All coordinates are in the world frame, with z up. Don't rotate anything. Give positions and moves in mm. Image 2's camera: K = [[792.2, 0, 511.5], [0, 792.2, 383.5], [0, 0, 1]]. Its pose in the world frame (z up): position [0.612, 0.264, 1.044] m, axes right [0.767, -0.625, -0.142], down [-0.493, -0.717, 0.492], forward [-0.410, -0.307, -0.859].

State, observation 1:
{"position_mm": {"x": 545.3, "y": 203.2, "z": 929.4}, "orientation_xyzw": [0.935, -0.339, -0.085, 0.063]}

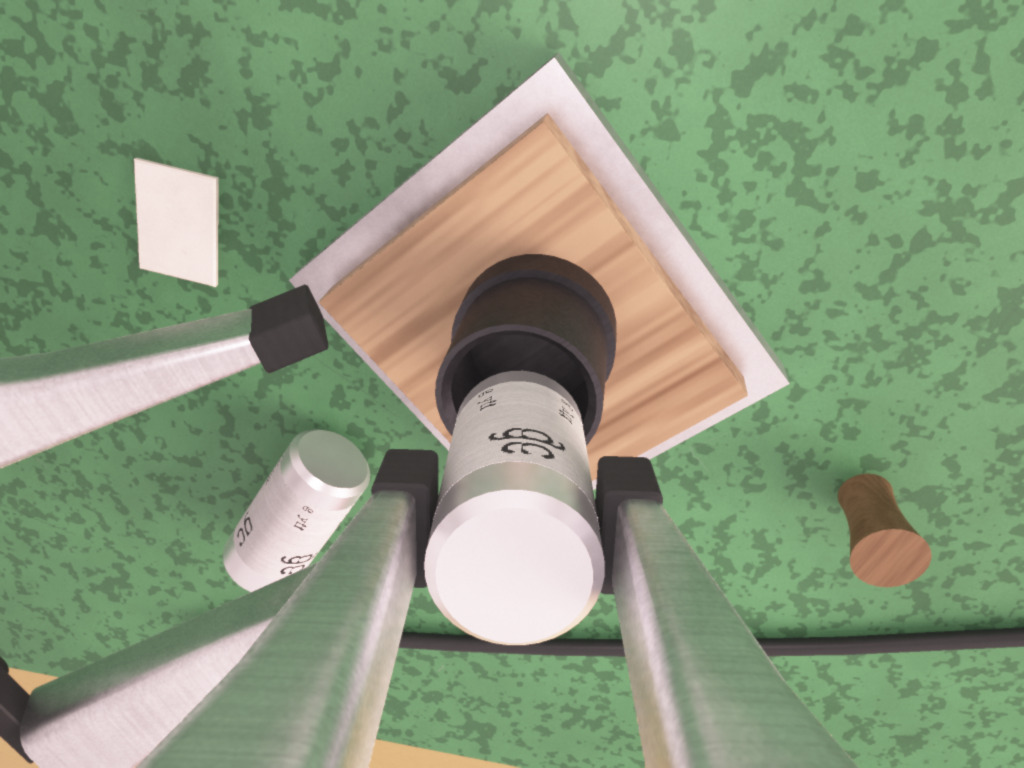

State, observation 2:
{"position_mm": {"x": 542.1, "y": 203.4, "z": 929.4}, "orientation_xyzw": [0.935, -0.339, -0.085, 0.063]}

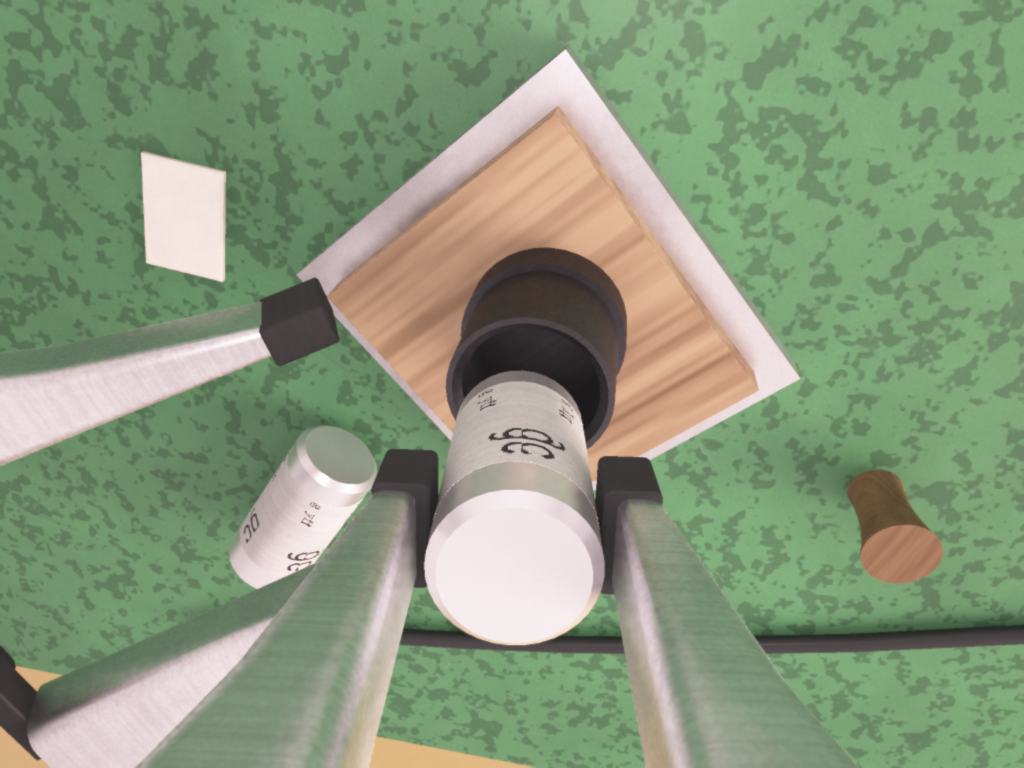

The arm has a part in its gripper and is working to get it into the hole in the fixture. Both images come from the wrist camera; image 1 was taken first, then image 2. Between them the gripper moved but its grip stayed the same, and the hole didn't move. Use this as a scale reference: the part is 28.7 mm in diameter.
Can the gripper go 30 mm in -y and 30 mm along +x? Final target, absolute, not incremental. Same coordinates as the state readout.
{"x": 572.1, "y": 173.4, "z": 929.4}
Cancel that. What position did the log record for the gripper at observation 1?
{"x": 545.3, "y": 203.2, "z": 929.4}
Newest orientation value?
[0.935, -0.339, -0.085, 0.063]
